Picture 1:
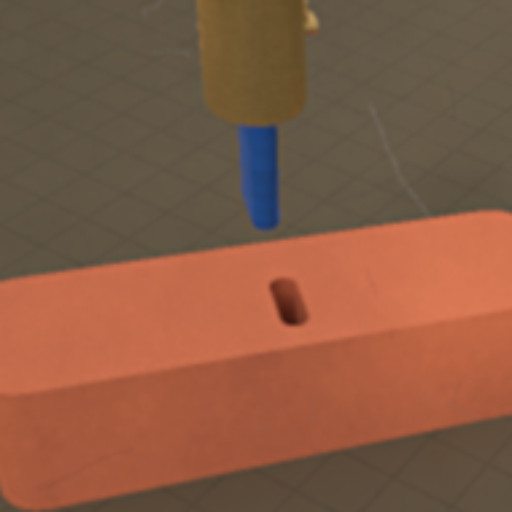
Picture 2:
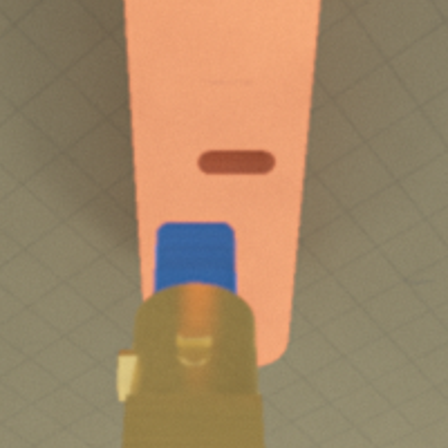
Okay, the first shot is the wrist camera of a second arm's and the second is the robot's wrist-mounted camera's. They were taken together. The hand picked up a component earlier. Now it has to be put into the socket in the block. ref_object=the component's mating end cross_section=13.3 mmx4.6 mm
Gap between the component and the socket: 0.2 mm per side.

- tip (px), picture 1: (260, 208)
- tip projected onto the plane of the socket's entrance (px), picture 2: (196, 176)
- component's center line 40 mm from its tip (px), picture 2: (194, 411)
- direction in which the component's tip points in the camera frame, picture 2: [0.00, -0.77, 0.63]
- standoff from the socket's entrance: 15.4 mm
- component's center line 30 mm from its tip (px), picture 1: (253, 51)
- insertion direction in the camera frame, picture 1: [-0.11, 0.79, 0.61]
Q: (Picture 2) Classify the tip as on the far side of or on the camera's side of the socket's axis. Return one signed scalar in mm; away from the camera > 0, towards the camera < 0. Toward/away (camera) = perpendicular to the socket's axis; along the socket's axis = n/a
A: 2.7
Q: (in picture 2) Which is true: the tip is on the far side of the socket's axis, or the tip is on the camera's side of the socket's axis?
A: far side
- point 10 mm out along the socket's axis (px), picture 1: (287, 256)
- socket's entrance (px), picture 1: (288, 301)
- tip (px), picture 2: (195, 232)
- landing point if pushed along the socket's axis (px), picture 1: (263, 279)
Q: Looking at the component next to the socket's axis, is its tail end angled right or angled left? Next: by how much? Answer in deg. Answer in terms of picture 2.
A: left, 0.1 degrees
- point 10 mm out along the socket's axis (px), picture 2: (237, 197)
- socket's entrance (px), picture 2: (236, 162)
